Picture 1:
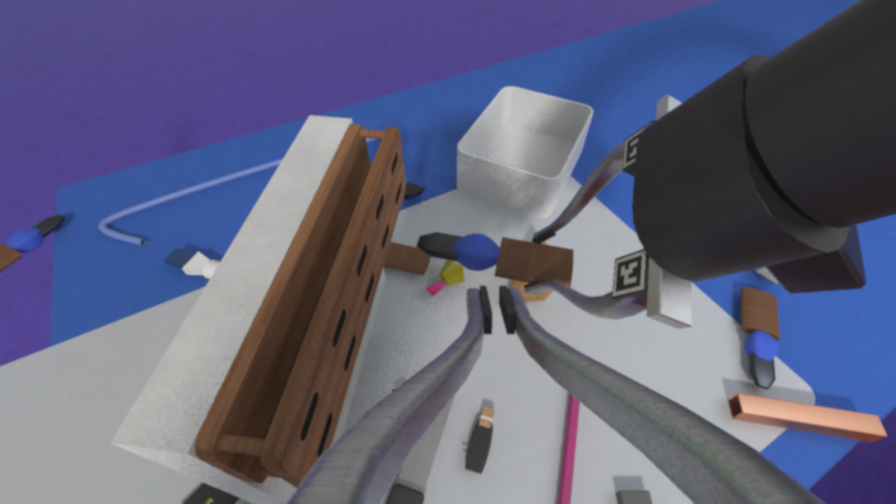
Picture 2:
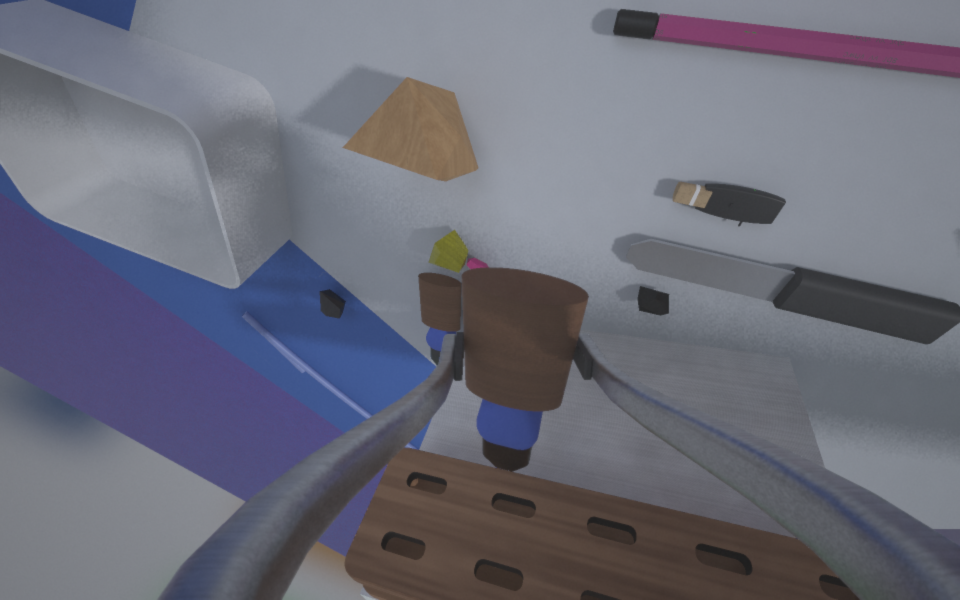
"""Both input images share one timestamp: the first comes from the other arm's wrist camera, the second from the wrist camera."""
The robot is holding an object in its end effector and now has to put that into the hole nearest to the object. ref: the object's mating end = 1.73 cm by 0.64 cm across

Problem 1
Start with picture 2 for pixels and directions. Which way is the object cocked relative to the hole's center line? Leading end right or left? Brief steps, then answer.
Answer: Leading end at (504, 465)
50 mm back along its center line: (512, 389)
If it were straight, that would be at (495, 386)
The difference has a component of 16.7 px right
At about 3.39 px/mm, that's 16.7 / 3.39 = 4.9 mm
Its back end leans asin(4.9 / 50) = 6° that way, so its leading end points left
Answer: left
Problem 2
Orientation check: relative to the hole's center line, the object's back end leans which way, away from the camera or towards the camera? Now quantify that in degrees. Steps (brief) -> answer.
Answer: If it were straight, the object would be seen about 26° from end-on
It's seen about 25° from end-on
Its back end leans 26 - 25 = 1° towards the camera, so its leading end points away from the camera
Answer: 1° towards
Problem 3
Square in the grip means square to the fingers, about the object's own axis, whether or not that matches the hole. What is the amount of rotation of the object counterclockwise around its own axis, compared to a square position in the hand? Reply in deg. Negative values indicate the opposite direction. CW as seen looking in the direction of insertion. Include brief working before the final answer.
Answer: Across its leading end, its midline runs from (494, 462) to (515, 468)
Square in the fingers, that would run from (494, 465) to (515, 465)
So it's rolled about 16° clockwise
Answer: -16
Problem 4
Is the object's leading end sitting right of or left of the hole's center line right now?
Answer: left
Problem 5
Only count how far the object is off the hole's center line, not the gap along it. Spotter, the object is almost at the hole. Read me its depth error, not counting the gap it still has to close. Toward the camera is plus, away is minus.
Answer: -7.3 mm
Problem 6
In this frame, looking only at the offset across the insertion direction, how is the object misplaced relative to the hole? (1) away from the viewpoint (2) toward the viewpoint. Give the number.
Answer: 1
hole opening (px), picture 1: (385, 236)
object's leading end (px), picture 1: (418, 241)
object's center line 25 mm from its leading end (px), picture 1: (458, 248)
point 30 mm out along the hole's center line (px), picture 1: (436, 241)
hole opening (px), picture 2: (513, 505)
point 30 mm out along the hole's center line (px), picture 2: (509, 470)
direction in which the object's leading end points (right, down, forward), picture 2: [0.00, 0.72, 0.69]
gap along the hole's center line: 18.5 mm
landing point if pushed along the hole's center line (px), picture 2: (507, 486)
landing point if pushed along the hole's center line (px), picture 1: (388, 238)
